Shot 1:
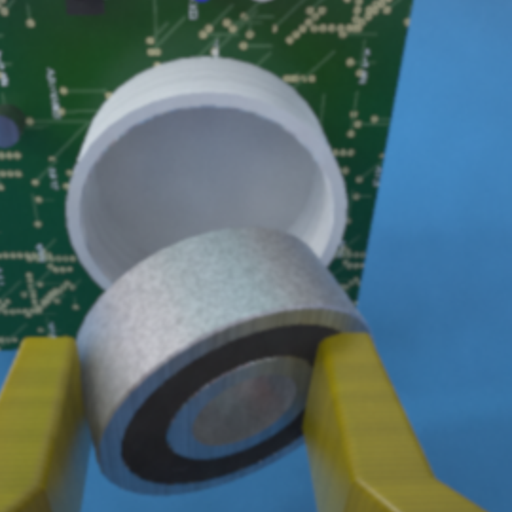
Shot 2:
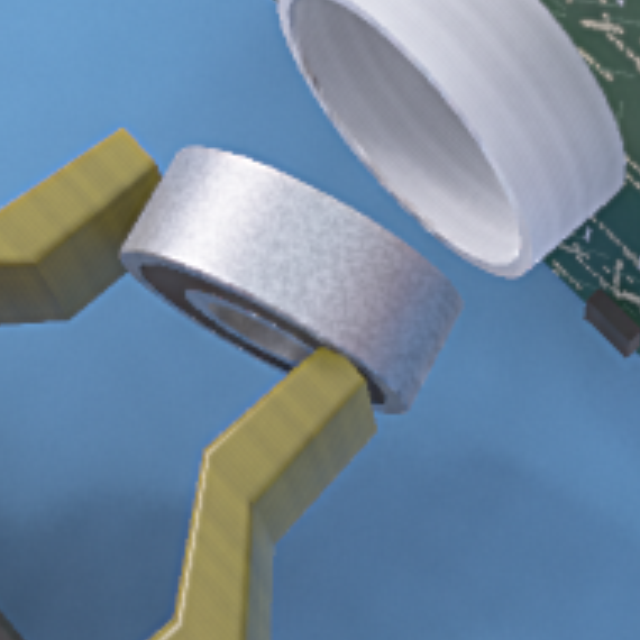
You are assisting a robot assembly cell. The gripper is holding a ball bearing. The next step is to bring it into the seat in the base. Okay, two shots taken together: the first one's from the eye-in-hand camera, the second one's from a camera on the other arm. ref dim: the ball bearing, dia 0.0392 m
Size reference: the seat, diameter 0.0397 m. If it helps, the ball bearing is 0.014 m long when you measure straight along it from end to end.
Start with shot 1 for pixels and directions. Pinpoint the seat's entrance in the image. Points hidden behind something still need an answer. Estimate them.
[207, 223]
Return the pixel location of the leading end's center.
[207, 328]
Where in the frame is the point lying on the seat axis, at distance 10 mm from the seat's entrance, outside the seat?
[208, 262]
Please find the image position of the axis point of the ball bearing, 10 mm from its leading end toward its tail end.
[233, 384]
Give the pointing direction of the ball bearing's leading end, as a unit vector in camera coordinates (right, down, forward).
[-0.36, -0.59, 0.72]
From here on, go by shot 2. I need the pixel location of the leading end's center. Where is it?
[319, 233]
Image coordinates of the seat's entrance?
[401, 131]
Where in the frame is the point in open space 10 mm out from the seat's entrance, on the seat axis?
[338, 182]
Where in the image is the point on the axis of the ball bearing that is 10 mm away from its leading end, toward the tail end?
[279, 304]
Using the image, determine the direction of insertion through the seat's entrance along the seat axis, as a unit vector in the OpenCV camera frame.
[0.73, -0.61, 0.30]
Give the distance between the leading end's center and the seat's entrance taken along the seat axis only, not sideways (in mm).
13.5 mm
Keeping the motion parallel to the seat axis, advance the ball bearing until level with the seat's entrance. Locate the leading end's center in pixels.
[401, 165]
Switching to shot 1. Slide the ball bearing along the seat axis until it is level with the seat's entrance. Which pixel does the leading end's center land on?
[205, 270]
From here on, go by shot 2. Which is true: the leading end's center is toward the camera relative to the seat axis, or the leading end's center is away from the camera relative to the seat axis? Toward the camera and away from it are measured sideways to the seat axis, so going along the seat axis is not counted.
away
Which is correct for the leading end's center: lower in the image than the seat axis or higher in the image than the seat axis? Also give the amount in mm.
lower, 3.2 mm
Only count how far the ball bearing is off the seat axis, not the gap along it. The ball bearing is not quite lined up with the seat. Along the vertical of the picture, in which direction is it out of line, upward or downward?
Downward
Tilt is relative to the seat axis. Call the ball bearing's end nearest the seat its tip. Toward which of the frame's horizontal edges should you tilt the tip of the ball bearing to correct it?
Toward the bottom edge
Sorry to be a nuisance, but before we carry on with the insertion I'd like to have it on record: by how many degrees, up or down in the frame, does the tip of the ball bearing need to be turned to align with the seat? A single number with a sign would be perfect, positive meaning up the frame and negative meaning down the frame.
-21°
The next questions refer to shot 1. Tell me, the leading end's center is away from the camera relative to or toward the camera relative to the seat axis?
away
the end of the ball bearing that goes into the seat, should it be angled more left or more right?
right
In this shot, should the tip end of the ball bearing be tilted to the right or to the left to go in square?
It should be tilted to the right.
